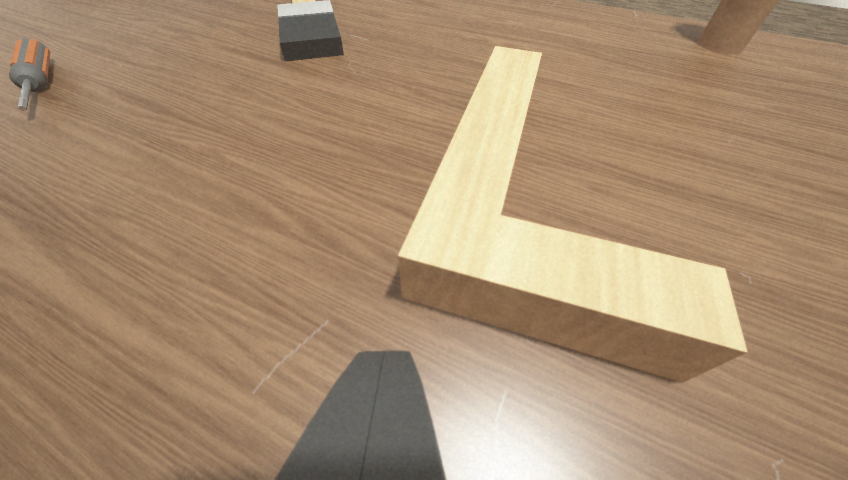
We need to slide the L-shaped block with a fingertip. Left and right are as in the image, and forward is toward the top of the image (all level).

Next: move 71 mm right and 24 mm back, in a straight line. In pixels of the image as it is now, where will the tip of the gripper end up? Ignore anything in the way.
(660, 449)

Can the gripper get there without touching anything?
Yes
